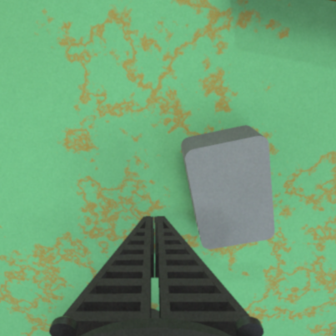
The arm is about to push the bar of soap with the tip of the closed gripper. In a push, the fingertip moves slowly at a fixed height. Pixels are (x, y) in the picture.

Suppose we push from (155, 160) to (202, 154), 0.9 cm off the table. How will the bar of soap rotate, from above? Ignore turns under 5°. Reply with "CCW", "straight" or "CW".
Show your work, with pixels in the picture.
In the picture, it goes mostly right.
The center of mass is at (227, 188).
The push's line passes above the center of mass.
Pushing right, above the center of mass, turns it clockwise.
Answer: CW
